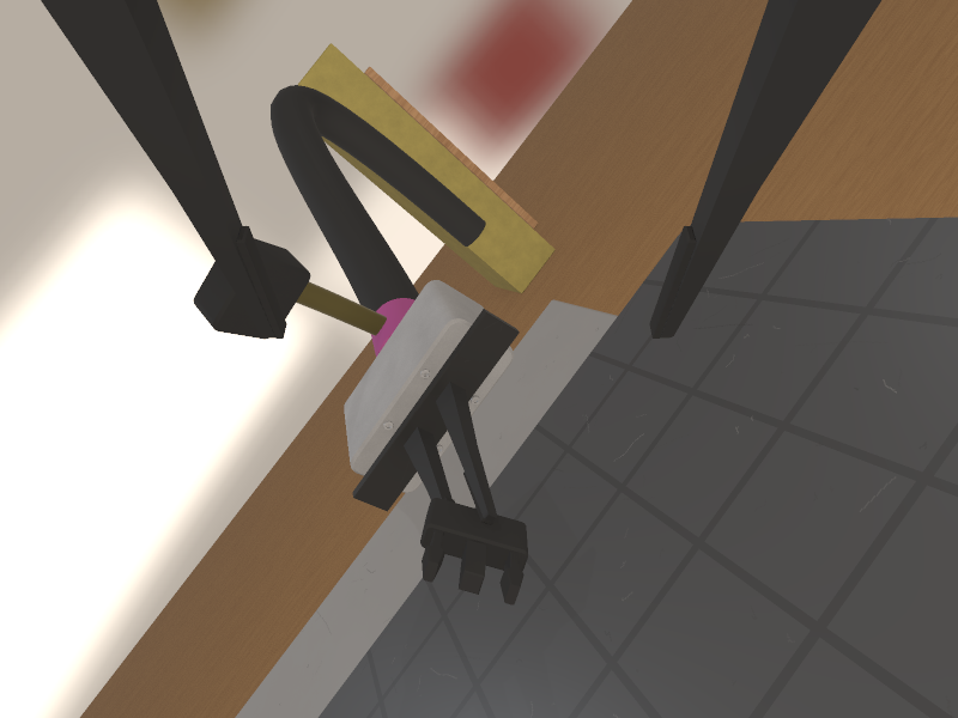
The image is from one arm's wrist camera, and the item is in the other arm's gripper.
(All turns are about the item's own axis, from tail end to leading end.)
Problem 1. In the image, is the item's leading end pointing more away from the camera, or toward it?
Toward
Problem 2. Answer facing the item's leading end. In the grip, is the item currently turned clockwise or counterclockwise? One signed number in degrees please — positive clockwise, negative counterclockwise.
-19
